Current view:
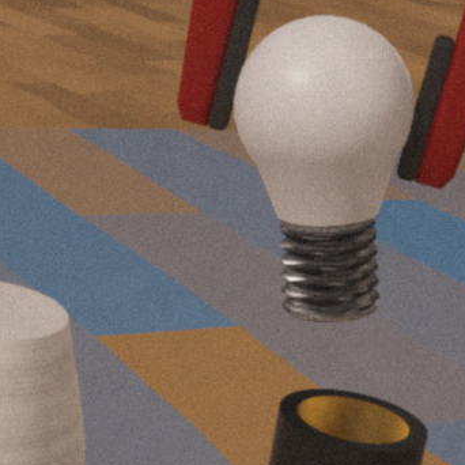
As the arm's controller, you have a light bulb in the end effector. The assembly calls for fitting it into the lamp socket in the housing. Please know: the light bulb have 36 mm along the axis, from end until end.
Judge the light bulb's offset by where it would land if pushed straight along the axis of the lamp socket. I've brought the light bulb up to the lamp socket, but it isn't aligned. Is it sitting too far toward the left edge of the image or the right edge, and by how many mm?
The left edge, 5.1 mm

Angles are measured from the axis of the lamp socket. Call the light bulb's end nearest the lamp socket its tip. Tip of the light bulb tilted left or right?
Right

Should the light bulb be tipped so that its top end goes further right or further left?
right

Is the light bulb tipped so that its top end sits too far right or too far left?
left

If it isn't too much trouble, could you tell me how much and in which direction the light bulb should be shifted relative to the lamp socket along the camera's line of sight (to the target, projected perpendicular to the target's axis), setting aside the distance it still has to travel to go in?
2.9 mm toward the camera
